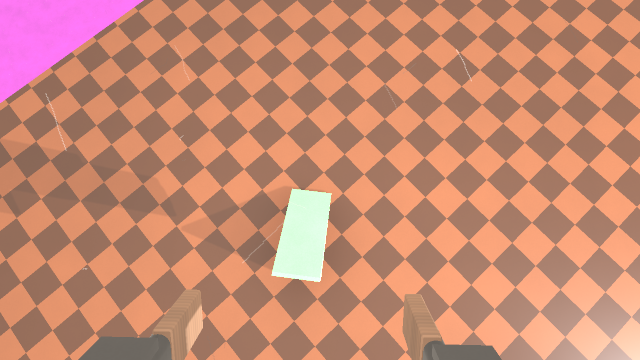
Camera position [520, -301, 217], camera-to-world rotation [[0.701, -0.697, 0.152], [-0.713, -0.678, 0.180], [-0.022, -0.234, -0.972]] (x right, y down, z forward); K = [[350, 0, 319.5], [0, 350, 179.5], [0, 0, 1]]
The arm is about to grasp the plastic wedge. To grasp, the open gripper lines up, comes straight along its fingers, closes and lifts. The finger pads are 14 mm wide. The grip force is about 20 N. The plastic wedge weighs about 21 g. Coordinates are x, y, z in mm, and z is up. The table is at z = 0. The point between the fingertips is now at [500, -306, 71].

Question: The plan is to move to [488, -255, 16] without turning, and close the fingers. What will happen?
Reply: A finger hits the plastic wedge on the way in.

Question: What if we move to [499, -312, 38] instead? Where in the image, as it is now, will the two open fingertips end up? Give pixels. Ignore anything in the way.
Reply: [234, 311] and [398, 314]

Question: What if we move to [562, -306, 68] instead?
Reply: [312, 200] and [498, 202]

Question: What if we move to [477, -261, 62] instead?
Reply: [102, 268] and [283, 272]
